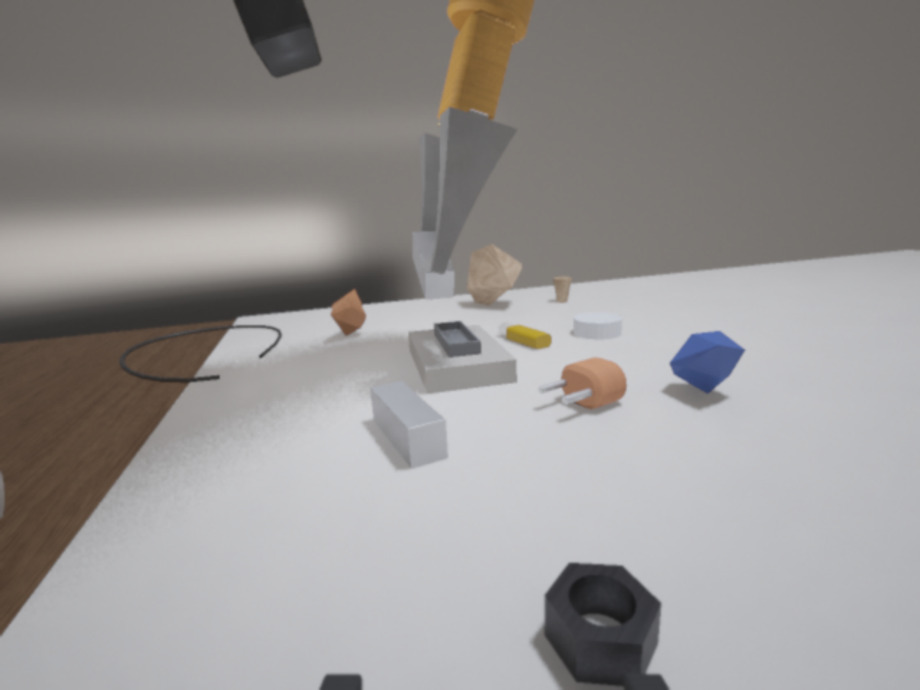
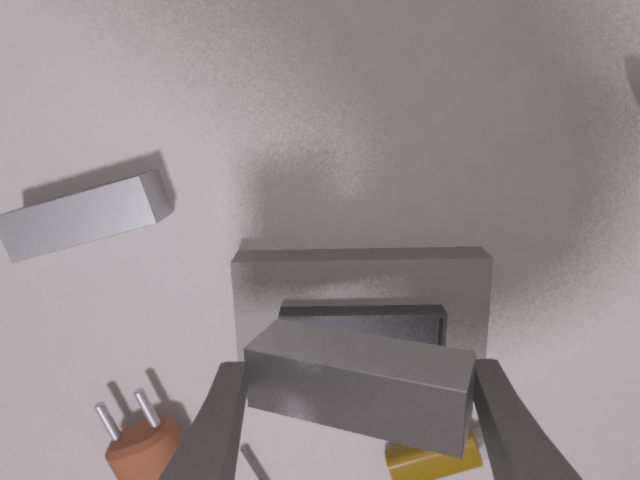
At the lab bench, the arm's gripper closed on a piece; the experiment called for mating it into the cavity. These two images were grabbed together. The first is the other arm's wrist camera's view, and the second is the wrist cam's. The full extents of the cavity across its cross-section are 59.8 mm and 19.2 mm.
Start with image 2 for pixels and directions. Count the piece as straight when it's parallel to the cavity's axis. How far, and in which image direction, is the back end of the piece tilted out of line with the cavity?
22° to the left

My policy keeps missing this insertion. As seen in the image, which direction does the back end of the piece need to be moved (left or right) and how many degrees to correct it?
Right, 22 degrees

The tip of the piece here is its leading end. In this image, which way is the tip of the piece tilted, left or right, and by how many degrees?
Right, 22 degrees

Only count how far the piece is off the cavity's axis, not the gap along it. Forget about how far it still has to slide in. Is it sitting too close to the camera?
Yes
